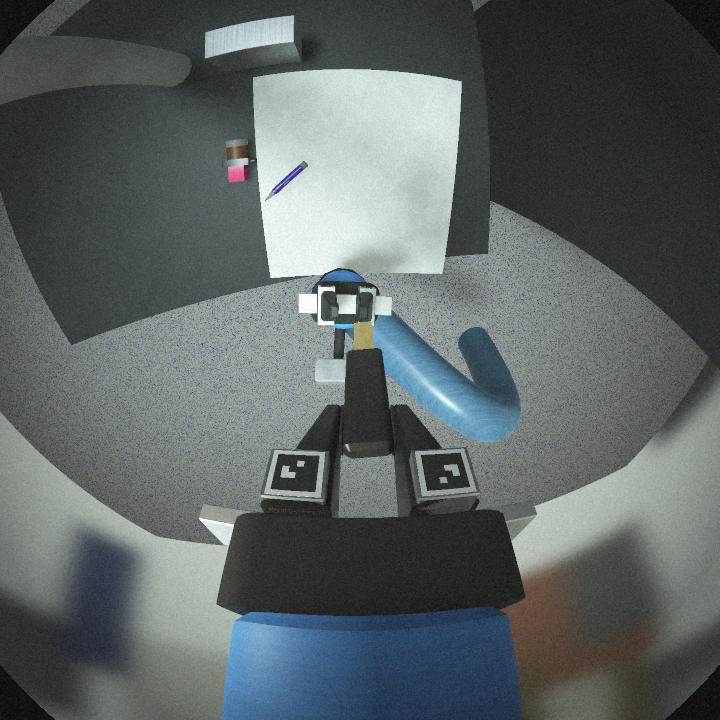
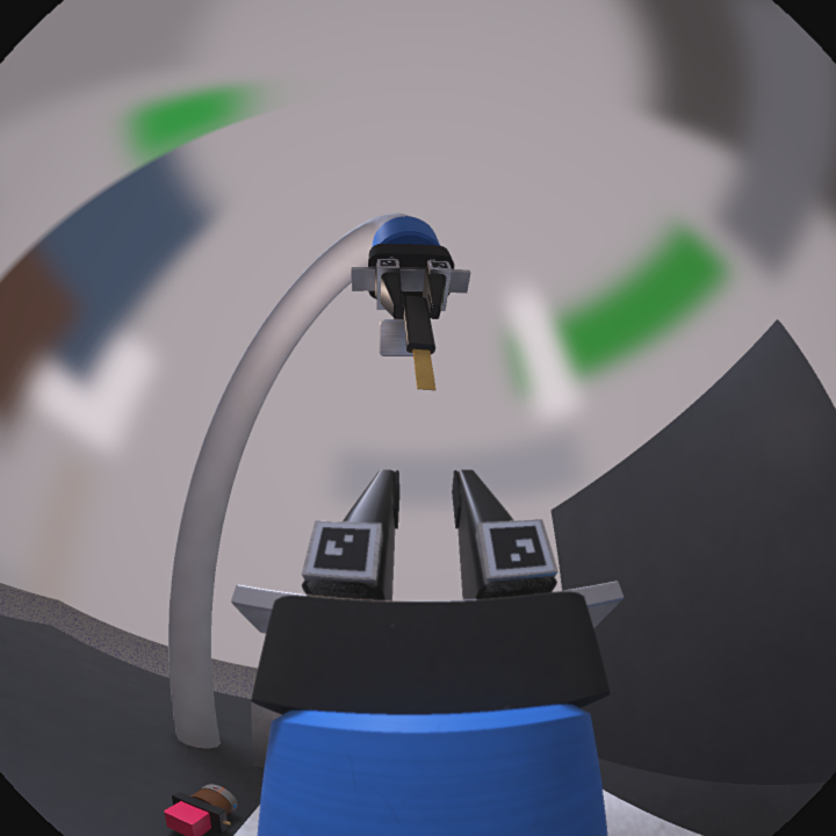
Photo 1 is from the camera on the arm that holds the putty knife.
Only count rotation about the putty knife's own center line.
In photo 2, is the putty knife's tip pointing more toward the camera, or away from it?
toward
